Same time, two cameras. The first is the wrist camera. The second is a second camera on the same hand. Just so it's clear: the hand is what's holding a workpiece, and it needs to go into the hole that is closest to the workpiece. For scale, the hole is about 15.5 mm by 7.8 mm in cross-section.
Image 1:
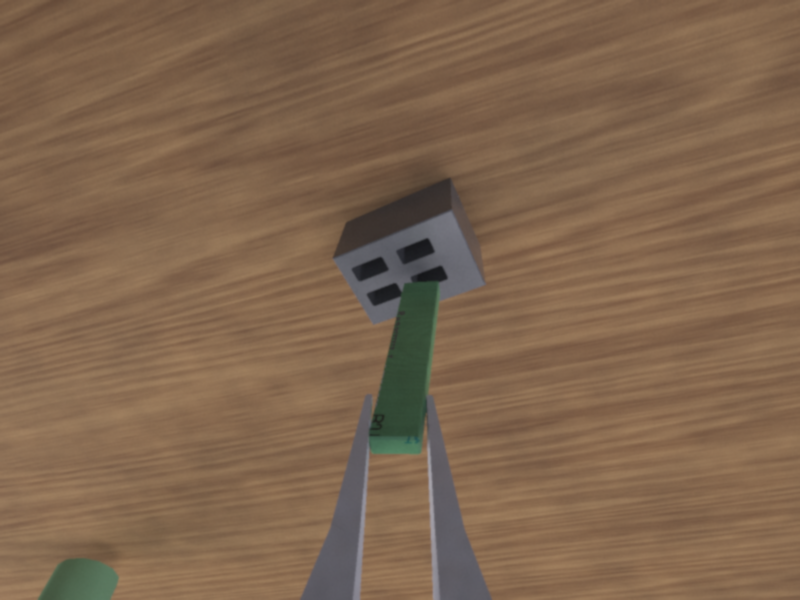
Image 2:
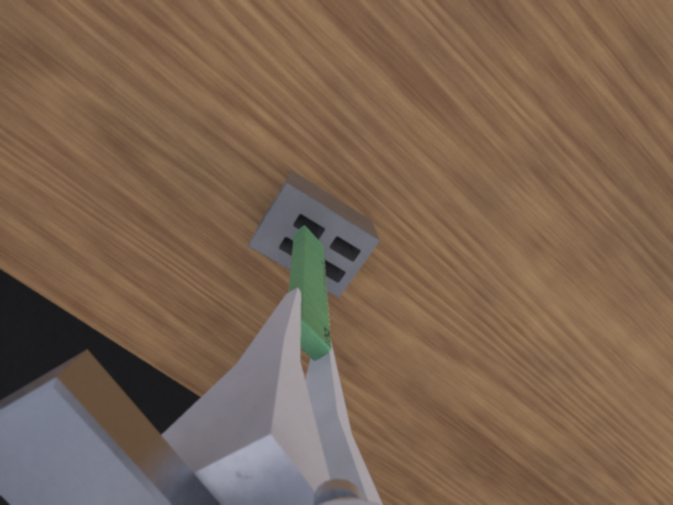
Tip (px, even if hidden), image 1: (422, 288)
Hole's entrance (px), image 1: (429, 278)
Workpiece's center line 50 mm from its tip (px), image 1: (408, 365)
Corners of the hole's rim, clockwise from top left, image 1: (409, 277), (441, 264), (448, 279), (416, 290)
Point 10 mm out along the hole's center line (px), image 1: (428, 290)
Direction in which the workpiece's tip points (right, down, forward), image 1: [0.13, -0.54, 0.83]
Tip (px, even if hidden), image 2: (308, 239)
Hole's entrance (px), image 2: (309, 227)
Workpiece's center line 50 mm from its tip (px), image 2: (308, 287)
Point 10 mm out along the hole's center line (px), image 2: (308, 233)
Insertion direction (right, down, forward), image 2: [-0.03, -0.34, 0.94]
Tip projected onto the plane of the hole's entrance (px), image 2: (309, 233)
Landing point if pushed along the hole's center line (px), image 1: (423, 275)
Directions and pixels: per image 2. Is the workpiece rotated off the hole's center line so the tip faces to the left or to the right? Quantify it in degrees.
Left, 2°
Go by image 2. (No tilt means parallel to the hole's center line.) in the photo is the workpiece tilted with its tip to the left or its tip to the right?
left
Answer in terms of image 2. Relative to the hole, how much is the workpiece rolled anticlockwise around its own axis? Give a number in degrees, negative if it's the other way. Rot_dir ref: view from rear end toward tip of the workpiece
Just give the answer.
-18
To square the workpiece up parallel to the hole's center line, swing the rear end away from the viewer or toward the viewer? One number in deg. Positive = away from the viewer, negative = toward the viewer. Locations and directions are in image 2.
-3
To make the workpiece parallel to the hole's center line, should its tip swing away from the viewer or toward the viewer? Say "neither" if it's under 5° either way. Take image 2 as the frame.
neither
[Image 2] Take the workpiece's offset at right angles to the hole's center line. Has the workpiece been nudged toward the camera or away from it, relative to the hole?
Away from it
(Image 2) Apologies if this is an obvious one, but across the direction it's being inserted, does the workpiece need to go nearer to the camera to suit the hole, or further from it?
nearer
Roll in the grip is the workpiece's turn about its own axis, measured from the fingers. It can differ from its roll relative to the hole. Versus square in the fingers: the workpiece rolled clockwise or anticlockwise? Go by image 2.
Anticlockwise
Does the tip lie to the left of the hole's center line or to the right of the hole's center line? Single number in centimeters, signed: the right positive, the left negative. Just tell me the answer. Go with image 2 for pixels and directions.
0.1
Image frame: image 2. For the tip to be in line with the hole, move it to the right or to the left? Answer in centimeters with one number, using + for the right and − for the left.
-0.1
